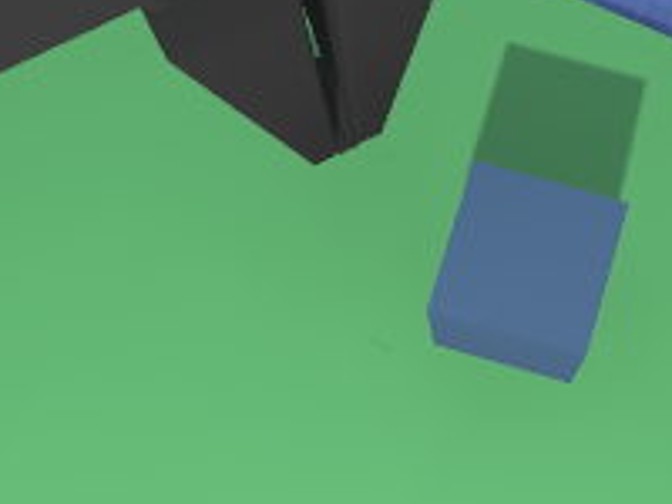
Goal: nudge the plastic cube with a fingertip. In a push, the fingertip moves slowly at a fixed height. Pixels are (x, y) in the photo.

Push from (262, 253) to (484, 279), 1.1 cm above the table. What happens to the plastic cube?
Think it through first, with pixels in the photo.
In the photo, it goes mostly right.
The center of mass is at (524, 278). Projected to the push's height, it's at (523, 283).
The push's line passes through the center of mass.
Pushing right, through the center of mass, slides it with almost no turn.
Answer: It slides along with almost no turn.
